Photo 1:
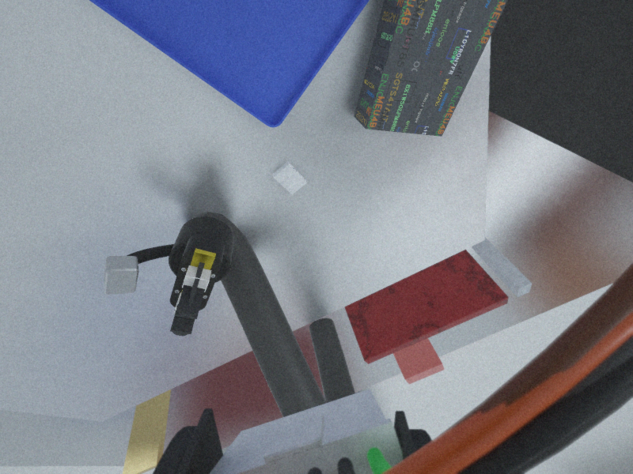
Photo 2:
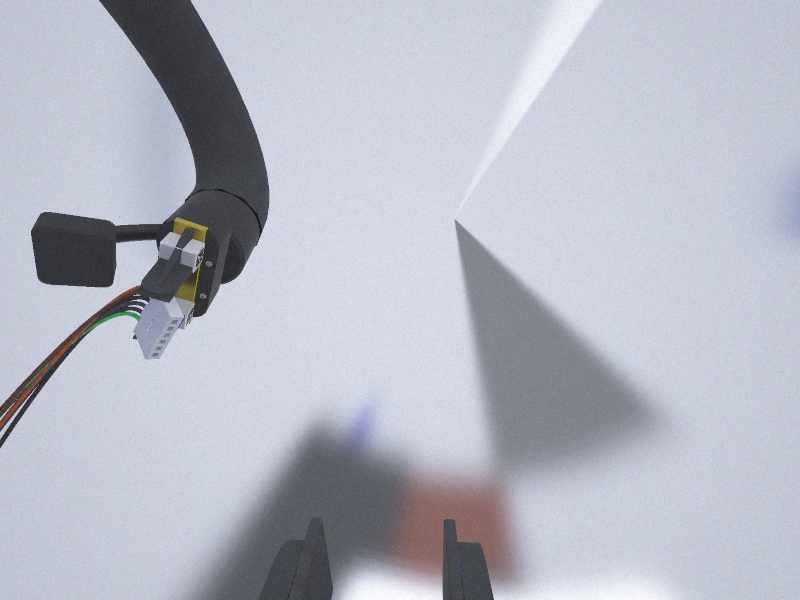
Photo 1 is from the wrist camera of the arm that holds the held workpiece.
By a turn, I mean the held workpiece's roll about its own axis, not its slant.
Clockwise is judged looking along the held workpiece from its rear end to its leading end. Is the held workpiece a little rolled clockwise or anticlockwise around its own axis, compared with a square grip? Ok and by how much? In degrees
Anticlockwise, 17°
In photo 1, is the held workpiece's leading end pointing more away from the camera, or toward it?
Away
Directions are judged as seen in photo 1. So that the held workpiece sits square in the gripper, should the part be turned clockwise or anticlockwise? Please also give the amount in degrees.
Clockwise, 17°
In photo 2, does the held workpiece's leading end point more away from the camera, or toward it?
Toward
